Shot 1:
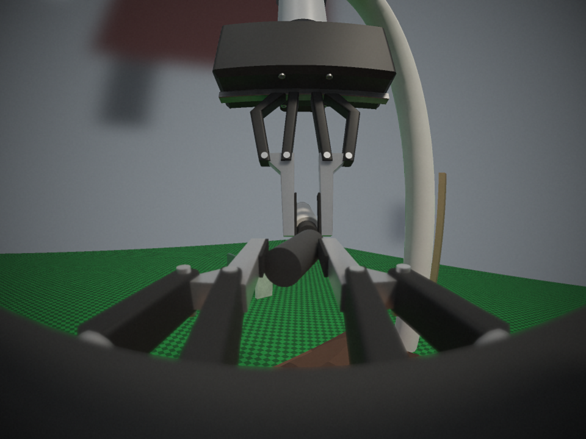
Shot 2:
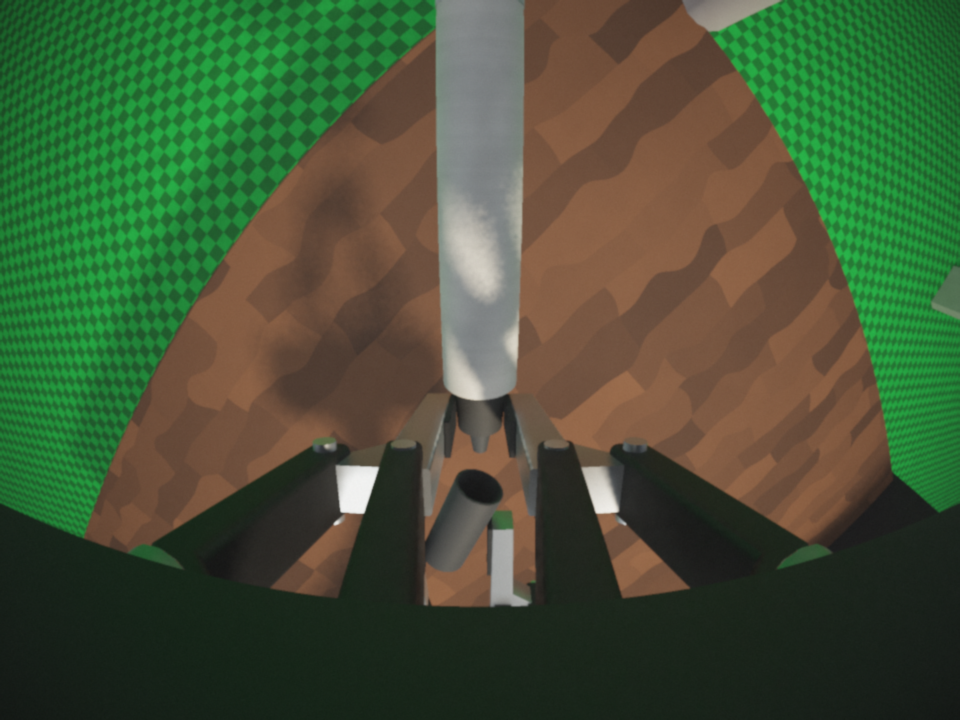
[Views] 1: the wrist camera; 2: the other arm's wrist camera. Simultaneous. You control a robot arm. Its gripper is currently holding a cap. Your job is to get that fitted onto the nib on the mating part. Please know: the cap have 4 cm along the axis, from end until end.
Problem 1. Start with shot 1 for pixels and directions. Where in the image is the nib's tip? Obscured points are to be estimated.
(308, 238)
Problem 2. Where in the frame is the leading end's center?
(310, 244)
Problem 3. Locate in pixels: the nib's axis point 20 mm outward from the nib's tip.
(311, 247)
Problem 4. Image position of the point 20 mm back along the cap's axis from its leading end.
(298, 254)
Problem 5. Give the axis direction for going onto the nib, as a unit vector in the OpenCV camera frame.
[0.00, -0.16, 0.99]
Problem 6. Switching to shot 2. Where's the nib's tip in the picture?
(480, 448)
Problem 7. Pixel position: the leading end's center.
(479, 486)
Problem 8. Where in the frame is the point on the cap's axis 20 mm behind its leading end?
(460, 523)
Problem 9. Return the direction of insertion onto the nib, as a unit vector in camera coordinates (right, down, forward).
[0.00, -0.89, -0.45]
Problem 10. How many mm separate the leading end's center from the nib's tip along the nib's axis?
15.8 mm
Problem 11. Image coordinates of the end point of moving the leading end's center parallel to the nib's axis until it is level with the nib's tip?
(479, 449)
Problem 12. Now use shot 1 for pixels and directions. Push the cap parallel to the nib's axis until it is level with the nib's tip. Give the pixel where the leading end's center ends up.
(308, 238)
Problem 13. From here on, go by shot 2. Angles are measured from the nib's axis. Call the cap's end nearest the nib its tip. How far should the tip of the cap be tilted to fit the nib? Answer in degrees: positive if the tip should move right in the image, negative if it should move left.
-21°
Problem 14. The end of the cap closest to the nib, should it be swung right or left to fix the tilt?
It should be swung left.
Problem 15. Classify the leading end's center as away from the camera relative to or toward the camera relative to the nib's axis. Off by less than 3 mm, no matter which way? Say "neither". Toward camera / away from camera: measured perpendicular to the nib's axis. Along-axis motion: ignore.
neither
